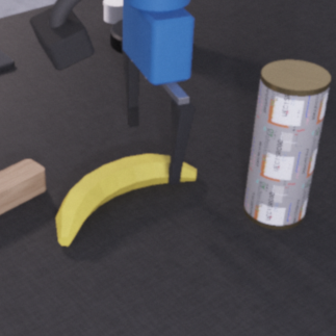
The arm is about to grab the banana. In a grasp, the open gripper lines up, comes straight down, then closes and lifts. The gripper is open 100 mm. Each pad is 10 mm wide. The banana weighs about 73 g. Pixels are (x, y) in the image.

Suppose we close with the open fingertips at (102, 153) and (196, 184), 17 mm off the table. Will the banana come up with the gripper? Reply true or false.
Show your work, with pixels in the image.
Way in: clear.
The fingers overlap it by 9 mm from their tips.
They meet a corner or a slope.
That's too steep for friction to hold.
Answer: false
